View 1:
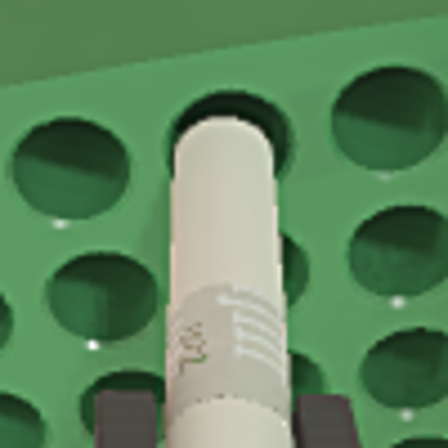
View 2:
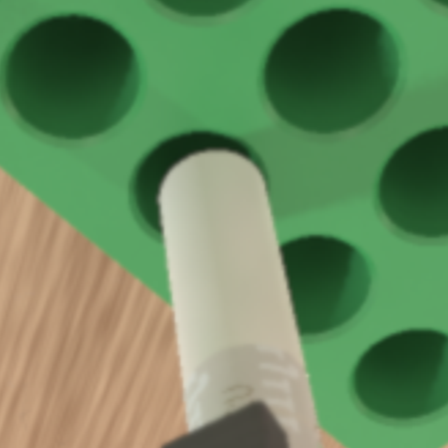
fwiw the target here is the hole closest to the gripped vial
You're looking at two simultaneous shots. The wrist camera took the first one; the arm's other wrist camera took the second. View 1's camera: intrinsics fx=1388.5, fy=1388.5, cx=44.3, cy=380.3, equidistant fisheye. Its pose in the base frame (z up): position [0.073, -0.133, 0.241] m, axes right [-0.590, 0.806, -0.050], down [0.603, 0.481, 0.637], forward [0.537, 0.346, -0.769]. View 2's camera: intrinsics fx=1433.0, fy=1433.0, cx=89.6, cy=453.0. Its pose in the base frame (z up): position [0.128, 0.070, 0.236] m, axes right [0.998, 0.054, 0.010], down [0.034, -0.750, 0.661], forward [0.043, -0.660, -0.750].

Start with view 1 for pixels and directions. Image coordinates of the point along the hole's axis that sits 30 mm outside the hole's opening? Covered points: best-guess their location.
x=242, y=247

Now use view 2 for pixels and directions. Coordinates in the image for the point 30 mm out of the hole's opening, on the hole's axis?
x=212, y=301

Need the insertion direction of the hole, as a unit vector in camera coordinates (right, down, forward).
[-0.01, -0.66, 0.75]

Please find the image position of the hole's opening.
x=198, y=191

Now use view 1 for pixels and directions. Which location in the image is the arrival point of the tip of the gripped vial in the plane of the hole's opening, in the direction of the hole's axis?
x=223, y=156

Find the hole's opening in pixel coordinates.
x=230, y=147

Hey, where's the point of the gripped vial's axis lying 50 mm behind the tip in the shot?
x=227, y=340

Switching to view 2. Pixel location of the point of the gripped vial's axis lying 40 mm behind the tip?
x=239, y=354

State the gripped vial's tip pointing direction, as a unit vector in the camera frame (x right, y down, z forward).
[-0.04, -0.69, 0.73]

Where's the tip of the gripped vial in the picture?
x=211, y=193

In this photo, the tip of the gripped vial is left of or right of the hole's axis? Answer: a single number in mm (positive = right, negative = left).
2.1

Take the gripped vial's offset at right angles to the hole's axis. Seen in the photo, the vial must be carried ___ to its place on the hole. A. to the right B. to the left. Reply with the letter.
B

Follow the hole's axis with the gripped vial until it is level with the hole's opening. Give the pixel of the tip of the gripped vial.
x=211, y=191

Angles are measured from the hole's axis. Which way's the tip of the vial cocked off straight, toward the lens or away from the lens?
Toward

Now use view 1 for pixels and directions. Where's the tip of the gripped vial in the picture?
x=223, y=158

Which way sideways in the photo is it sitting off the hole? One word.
left
